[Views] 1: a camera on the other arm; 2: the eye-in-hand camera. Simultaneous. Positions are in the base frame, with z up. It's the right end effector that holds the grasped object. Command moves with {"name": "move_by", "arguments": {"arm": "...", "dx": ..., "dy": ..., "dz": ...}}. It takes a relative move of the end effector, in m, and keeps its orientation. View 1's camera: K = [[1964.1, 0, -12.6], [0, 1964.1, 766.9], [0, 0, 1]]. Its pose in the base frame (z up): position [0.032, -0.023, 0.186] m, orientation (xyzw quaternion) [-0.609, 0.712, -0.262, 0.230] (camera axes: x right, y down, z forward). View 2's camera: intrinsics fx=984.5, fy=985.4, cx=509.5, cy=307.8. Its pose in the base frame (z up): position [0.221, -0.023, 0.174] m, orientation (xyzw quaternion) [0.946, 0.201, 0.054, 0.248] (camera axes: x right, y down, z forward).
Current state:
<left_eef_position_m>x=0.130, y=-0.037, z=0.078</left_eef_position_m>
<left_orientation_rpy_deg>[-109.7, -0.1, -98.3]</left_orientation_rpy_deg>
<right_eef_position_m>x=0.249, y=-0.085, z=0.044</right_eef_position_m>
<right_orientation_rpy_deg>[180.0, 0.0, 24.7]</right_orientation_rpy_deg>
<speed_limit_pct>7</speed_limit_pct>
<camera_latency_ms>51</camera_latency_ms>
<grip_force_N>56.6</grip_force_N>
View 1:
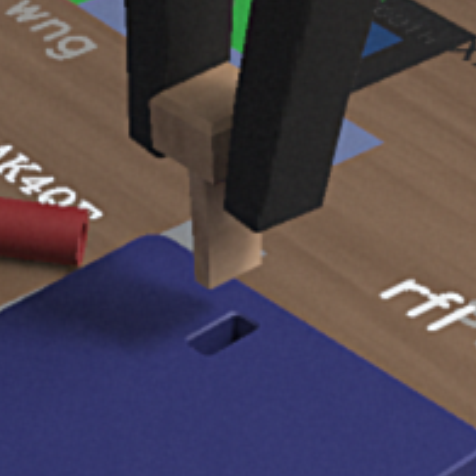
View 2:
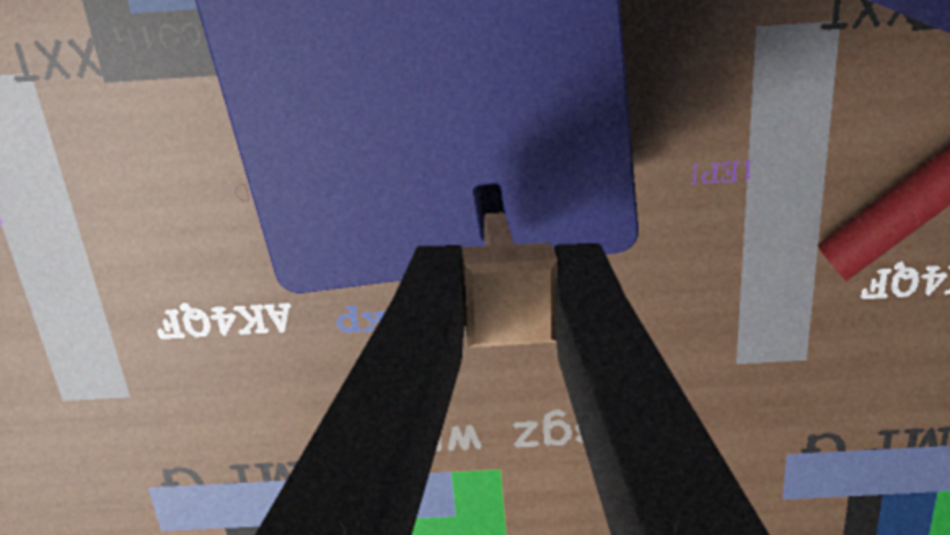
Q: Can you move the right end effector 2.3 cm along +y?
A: {"name": "move_by", "arguments": {"arm": "right", "dx": 0.000, "dy": 0.023, "dz": 0.000}}
